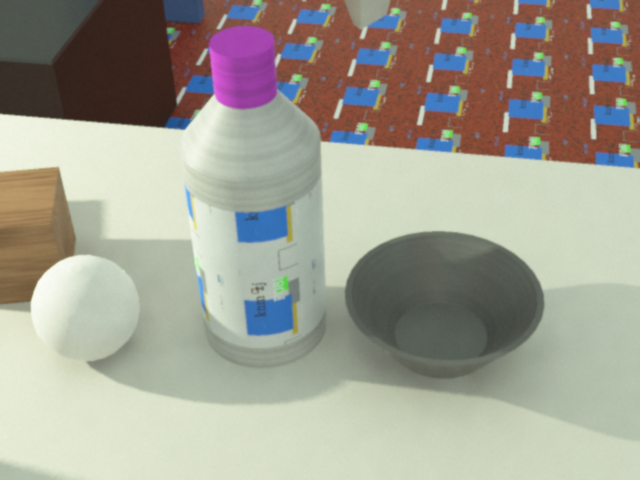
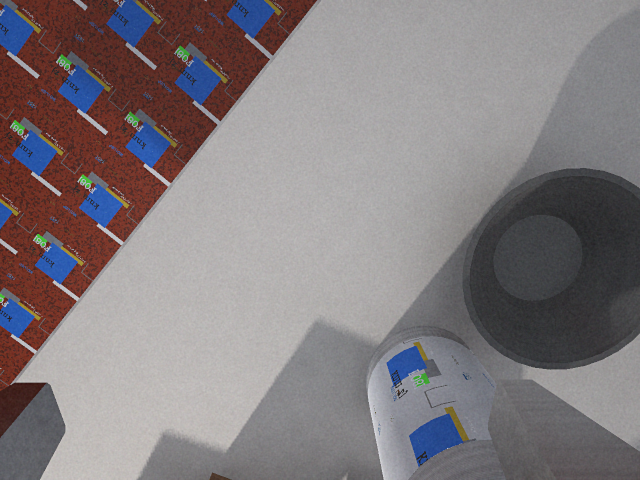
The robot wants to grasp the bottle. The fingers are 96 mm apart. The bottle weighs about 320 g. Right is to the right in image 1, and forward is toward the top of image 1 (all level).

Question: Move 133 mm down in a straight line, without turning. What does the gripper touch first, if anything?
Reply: Nothing
